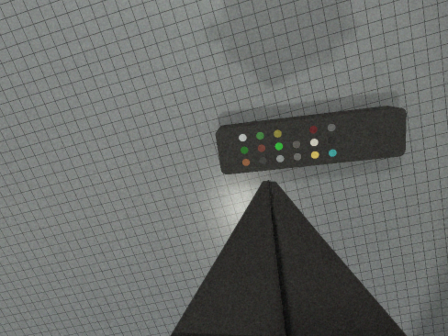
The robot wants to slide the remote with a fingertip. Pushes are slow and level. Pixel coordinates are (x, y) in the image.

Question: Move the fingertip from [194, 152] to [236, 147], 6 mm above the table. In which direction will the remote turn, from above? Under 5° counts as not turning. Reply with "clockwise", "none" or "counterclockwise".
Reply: none
